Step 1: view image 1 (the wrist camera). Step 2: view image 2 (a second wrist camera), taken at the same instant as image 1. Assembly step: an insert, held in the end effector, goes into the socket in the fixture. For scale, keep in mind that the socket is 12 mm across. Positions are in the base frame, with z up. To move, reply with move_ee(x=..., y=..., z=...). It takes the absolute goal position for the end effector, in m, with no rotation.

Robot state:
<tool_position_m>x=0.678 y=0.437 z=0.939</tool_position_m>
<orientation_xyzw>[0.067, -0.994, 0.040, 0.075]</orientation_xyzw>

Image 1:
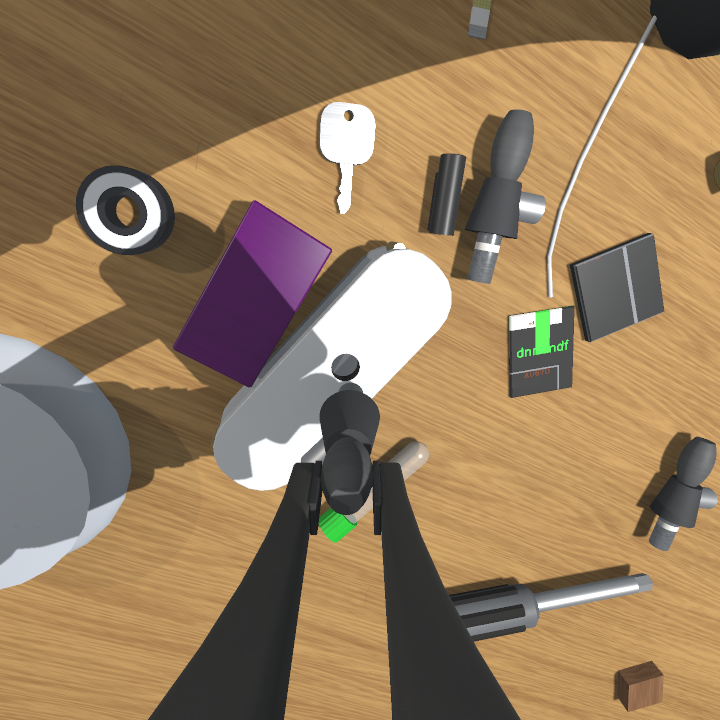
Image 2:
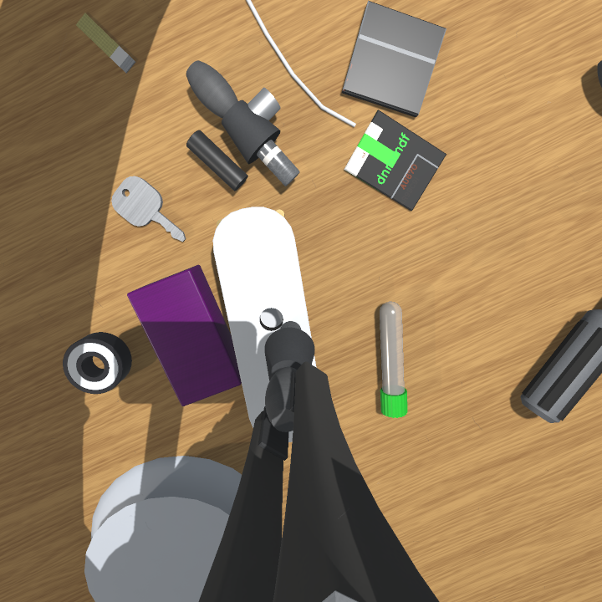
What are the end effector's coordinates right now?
x=0.678 y=0.437 z=0.939
